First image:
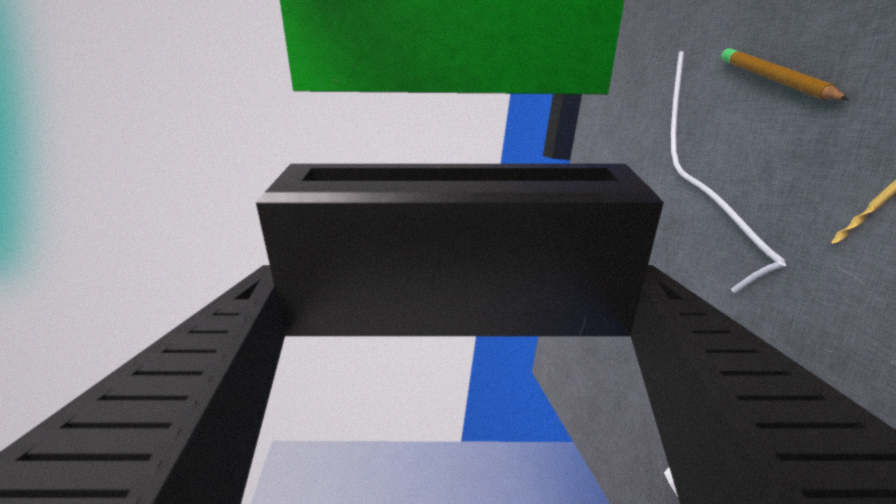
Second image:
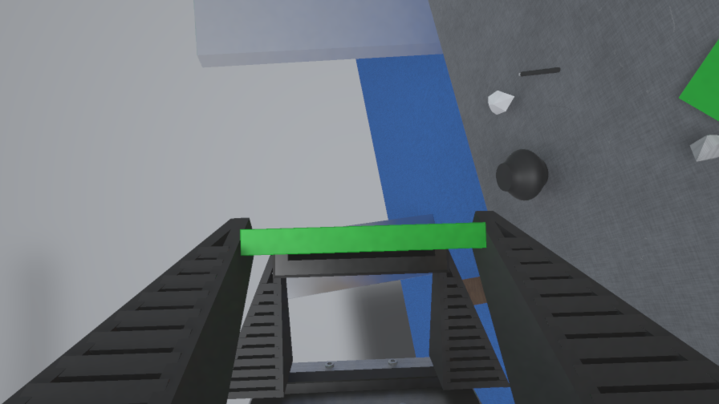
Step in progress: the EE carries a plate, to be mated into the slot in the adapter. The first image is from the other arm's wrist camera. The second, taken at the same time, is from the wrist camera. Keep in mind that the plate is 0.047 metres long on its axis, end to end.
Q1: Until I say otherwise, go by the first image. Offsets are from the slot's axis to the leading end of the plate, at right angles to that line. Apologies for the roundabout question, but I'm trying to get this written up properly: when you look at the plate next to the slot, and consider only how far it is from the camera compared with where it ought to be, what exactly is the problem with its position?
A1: It's too far from the camera

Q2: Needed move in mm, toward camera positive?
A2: 6.6 mm

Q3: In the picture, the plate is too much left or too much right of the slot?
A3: Too much left

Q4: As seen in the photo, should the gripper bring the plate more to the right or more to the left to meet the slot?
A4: It should bring it more to the right.

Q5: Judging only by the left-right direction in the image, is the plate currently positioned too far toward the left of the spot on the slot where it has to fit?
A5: Yes
